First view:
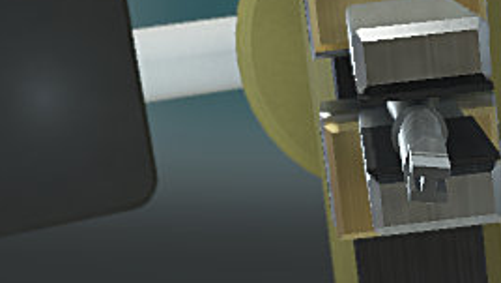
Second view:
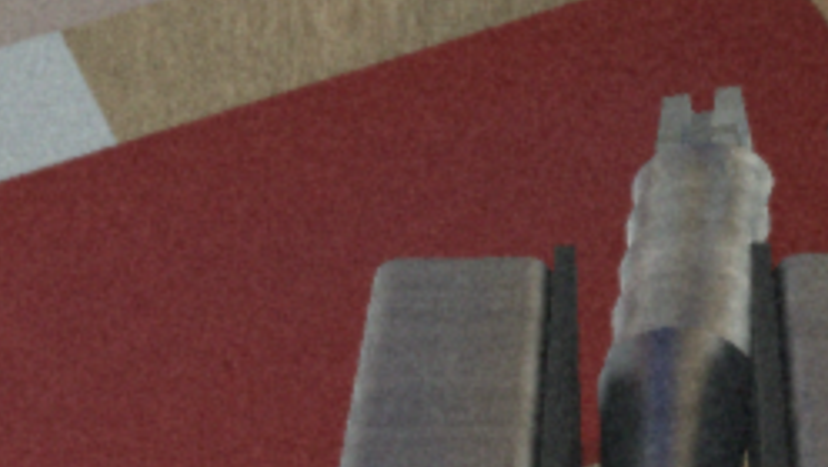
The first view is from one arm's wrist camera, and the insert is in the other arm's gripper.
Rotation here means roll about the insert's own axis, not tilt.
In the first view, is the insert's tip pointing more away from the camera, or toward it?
Toward
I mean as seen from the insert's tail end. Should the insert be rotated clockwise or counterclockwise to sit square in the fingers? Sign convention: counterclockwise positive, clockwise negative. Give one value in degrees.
-11
